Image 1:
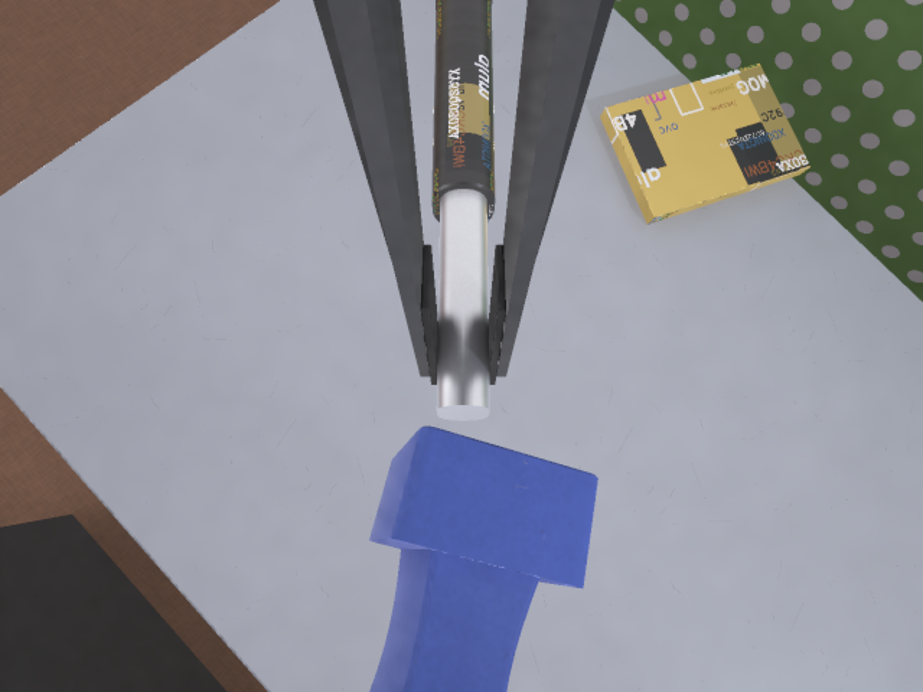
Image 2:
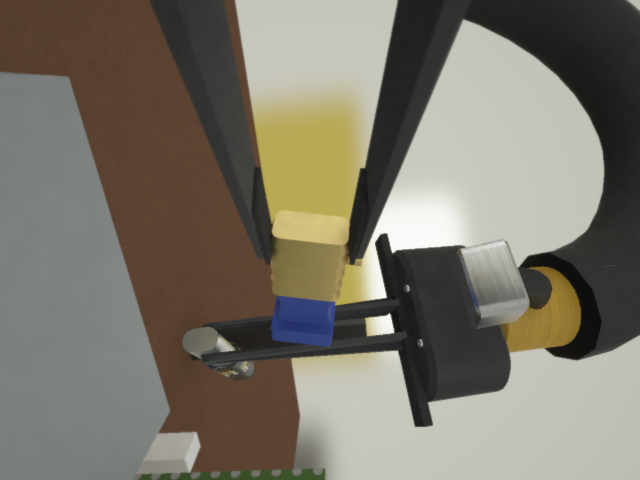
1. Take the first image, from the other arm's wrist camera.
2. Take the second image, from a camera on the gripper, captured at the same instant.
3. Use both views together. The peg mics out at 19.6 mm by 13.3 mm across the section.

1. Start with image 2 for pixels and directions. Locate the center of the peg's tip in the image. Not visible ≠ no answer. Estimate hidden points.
(200, 339)
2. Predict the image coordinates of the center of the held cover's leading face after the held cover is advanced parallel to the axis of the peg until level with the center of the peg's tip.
(304, 330)
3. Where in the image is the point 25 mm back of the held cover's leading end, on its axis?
(305, 298)
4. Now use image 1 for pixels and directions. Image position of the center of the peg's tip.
(463, 413)
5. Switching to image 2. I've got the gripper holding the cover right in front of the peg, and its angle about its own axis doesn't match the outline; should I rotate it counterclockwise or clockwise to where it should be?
Rotate it 14° counterclockwise.
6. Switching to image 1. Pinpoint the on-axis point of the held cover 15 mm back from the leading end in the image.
(457, 575)
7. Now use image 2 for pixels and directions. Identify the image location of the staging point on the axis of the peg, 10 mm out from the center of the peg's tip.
(195, 336)
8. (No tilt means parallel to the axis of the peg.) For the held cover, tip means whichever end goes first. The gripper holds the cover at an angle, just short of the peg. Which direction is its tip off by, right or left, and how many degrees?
Left, 3 degrees
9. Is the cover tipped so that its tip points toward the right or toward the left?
Its tip points toward the left.
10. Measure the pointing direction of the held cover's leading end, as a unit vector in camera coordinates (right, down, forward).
[-0.07, 0.62, 0.78]
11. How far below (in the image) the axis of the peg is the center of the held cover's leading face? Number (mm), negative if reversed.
-5.5
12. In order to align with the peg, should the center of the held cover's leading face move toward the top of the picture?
No
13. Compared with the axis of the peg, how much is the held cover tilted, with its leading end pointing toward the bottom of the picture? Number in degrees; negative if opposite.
14
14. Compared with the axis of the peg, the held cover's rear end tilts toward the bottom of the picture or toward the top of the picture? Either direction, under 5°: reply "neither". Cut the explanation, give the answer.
Up
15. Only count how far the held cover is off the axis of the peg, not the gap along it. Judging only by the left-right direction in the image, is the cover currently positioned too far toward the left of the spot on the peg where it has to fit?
No
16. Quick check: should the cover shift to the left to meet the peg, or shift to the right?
It should shift to the left.
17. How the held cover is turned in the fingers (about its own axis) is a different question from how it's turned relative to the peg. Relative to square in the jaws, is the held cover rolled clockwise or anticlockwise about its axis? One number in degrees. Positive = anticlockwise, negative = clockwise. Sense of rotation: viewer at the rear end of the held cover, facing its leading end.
-6
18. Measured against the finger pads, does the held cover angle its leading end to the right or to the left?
Left
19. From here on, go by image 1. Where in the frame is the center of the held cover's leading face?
(481, 466)
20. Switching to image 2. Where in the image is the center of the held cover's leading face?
(303, 322)
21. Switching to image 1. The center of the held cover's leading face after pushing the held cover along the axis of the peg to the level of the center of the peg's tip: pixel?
(480, 338)
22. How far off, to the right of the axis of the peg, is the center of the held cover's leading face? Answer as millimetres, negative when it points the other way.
3.4
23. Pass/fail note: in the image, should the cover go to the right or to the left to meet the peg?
To the left
